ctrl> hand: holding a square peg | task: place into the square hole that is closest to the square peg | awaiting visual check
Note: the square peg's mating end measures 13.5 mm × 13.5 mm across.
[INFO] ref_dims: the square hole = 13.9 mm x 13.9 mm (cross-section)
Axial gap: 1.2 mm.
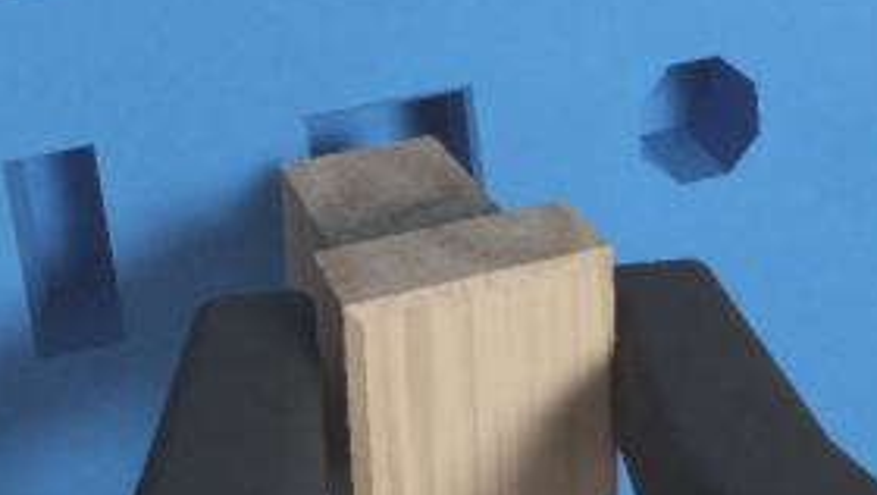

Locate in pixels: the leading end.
(361, 224)

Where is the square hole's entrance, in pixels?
(396, 183)

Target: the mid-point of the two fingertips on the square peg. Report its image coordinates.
(459, 340)

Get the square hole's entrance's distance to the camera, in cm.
12.7 cm

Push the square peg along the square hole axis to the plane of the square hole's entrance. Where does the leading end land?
(359, 218)

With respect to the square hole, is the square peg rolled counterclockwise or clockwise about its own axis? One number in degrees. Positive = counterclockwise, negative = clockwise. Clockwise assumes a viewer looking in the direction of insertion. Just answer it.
-5

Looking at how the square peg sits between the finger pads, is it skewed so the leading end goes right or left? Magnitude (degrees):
Left, 15°

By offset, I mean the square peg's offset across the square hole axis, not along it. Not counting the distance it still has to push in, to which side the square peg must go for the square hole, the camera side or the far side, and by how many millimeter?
To the camera side, 2 mm.

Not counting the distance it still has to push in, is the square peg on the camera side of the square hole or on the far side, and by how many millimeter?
On the far side, 2 mm.

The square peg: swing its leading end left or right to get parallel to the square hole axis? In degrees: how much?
Right, 8°

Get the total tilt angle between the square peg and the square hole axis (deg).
8°
